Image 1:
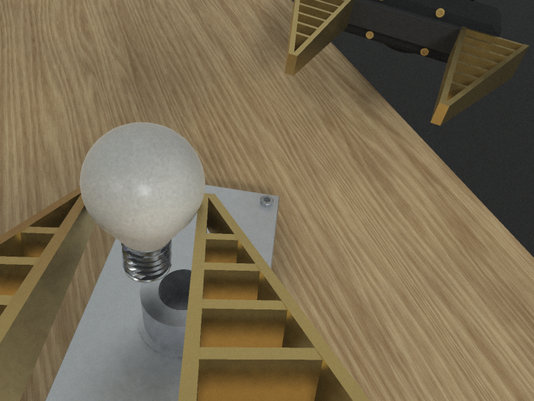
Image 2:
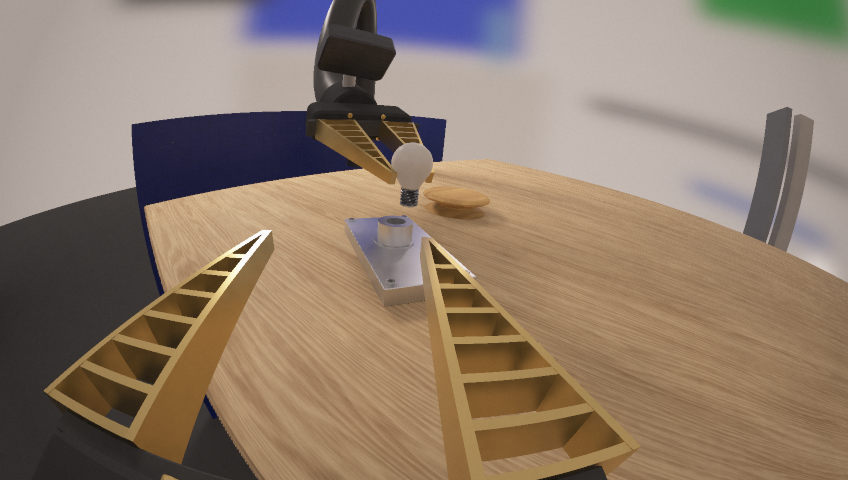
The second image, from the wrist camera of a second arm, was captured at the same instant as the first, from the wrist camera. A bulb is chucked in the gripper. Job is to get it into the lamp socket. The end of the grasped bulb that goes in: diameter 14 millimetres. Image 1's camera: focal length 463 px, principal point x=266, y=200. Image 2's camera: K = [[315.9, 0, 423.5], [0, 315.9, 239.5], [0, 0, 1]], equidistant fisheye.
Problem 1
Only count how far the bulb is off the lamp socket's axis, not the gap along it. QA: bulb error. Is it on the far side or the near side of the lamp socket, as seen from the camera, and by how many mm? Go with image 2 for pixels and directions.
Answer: Far side, 5.1 mm
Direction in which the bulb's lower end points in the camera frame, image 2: [-0.10, 0.90, 0.43]
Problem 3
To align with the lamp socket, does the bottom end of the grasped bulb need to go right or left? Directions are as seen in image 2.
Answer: Left
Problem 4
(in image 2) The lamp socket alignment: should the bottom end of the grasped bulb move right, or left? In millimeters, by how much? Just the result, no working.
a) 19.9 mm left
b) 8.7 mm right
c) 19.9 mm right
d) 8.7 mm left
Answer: d
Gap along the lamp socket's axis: 12.1 mm
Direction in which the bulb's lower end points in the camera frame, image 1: [-0.15, 0.74, 0.66]
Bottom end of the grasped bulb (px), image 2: x=408, y=204
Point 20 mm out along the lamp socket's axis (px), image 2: x=397, y=195
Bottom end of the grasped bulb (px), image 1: x=147, y=265
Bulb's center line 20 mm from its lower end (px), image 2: x=410, y=178
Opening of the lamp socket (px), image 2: x=395, y=221
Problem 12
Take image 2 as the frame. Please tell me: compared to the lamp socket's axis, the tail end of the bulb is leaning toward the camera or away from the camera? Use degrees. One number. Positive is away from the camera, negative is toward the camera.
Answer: -4
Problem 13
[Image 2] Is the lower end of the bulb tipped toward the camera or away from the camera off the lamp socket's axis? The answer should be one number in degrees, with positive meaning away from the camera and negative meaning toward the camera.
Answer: +4
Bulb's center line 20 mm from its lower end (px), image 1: x=145, y=216
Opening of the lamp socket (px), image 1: x=182, y=289
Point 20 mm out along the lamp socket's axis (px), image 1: x=182, y=249
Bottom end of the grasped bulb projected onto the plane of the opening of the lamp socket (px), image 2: x=407, y=219
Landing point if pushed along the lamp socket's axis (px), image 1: x=150, y=288
